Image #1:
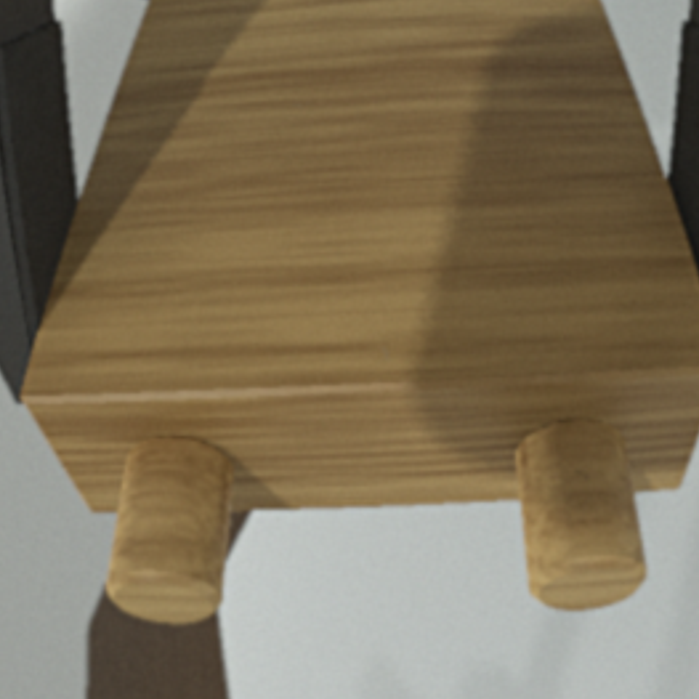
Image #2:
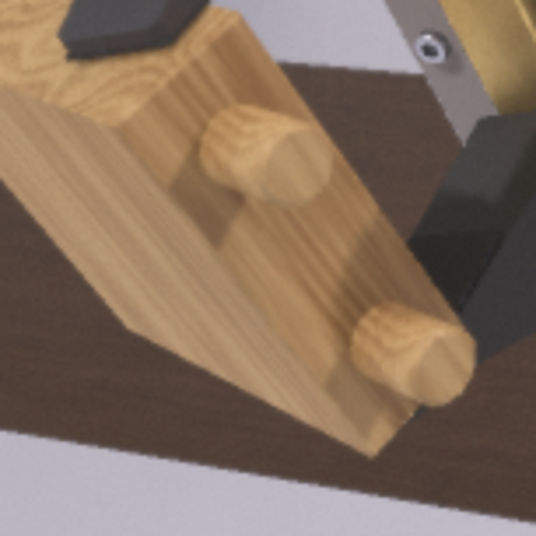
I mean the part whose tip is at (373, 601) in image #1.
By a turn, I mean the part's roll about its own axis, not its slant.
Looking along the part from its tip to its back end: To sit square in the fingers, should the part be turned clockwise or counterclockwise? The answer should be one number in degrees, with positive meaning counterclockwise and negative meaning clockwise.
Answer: -4

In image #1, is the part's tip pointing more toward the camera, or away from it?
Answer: Toward

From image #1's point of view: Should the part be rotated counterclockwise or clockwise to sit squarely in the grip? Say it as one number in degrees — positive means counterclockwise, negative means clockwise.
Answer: -4

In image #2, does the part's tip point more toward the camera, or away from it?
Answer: Toward
